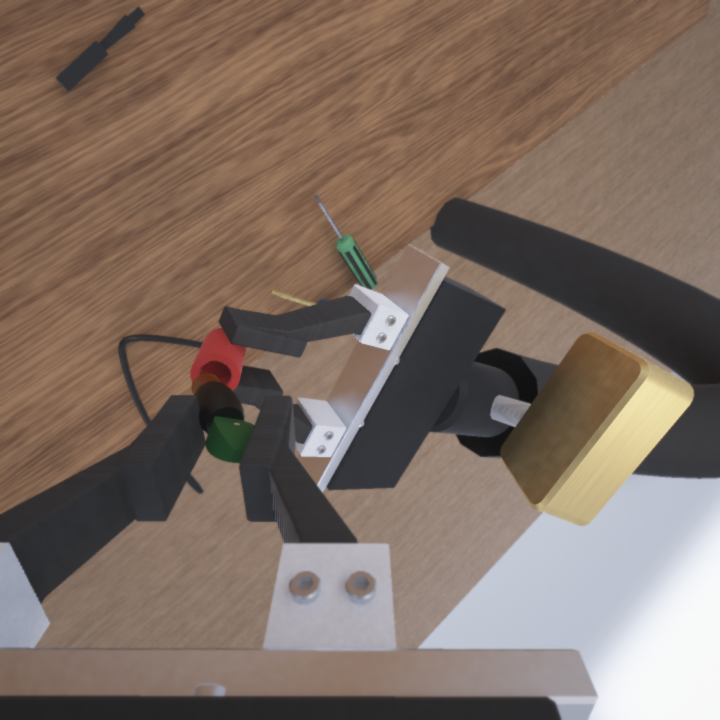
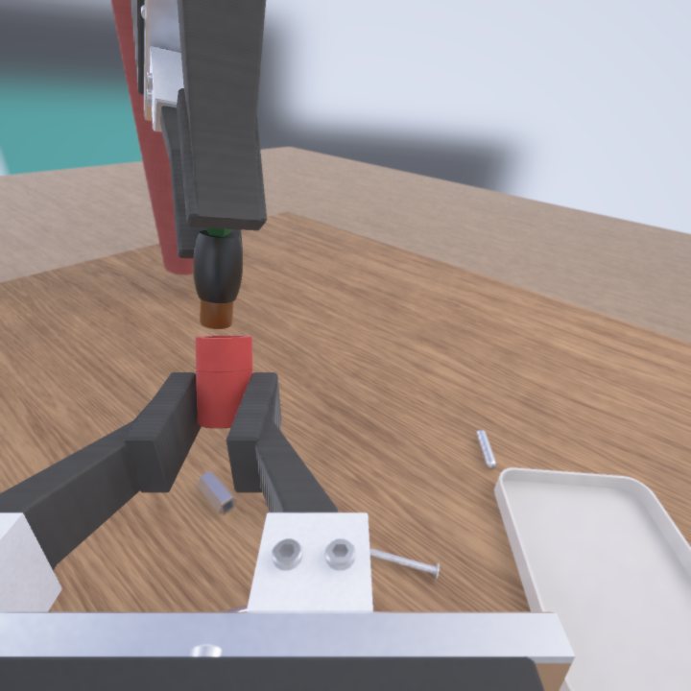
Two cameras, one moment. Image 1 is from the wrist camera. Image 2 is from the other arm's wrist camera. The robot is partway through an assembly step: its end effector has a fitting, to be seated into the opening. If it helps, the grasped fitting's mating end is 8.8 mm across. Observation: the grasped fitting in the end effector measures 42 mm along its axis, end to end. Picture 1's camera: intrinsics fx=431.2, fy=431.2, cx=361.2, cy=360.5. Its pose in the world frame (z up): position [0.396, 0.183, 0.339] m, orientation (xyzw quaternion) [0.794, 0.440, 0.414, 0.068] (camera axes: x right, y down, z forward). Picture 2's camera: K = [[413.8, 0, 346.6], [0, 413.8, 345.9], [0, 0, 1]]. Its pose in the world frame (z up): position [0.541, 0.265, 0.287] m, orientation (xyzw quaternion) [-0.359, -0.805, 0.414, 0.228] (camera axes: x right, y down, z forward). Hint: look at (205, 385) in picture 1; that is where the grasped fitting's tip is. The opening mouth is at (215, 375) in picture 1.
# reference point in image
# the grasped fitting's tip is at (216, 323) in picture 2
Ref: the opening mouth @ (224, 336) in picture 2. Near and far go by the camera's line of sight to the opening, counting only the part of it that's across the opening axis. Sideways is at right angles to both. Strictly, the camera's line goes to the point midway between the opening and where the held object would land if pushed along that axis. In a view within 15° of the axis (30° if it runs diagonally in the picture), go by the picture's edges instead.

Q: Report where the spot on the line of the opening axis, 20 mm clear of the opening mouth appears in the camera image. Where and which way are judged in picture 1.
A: (204, 407)

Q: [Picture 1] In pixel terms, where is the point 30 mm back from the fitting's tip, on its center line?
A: (230, 433)

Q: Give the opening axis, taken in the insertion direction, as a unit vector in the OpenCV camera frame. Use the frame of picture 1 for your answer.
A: [-0.16, -0.41, 0.90]

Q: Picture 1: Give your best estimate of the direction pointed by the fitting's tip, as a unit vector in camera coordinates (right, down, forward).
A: [-0.50, -0.36, 0.79]

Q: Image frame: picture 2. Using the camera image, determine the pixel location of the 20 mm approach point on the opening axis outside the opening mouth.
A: (222, 263)

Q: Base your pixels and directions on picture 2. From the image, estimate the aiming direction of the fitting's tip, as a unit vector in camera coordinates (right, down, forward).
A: [-0.16, 0.91, 0.39]

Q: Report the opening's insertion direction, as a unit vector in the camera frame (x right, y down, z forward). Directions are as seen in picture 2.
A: [0.00, 1.00, 0.08]

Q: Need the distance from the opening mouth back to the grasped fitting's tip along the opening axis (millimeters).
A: 4 mm

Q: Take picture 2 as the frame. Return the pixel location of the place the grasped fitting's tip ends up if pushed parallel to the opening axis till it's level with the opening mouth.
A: (216, 336)

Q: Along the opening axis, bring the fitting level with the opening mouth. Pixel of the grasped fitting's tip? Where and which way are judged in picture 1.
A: (207, 380)

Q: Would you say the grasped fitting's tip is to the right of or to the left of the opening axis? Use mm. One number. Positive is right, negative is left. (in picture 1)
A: -2

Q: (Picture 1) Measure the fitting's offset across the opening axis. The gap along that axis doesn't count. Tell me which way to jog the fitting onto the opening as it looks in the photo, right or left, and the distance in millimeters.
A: Right, 2 millimeters

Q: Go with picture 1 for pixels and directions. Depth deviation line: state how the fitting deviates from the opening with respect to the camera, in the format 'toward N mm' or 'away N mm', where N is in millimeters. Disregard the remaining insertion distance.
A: away 3 mm

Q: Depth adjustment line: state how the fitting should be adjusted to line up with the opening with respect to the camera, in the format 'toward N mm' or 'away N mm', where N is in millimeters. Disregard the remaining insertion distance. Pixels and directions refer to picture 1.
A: toward 3 mm
